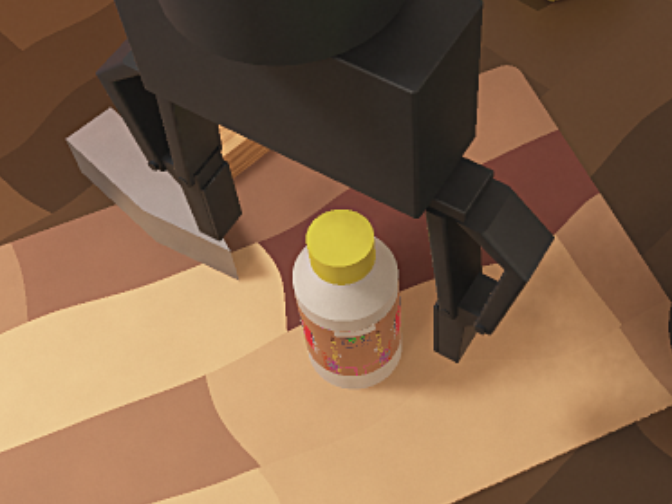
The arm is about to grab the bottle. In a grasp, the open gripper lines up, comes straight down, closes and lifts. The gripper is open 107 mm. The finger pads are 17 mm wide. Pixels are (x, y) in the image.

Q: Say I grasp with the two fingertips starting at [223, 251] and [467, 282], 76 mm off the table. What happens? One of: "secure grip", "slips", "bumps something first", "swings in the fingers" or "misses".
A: secure grip
